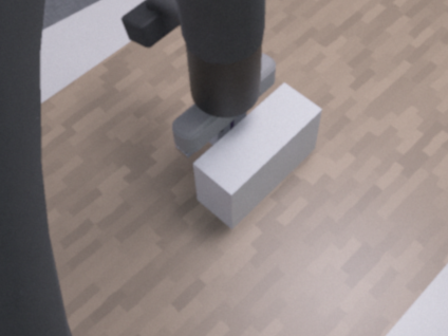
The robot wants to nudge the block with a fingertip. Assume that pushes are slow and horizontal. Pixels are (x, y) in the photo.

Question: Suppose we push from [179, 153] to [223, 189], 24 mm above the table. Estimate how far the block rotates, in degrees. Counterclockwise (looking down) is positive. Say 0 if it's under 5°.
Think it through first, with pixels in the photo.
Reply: In the photo, it goes mostly right.
The center of mass is at [258, 155]. Projected to the push's height, it's at [258, 160].
The push's line passes below the center of mass.
Pushing right, below the center of mass, turns it counterclockwise.
Answer: 21
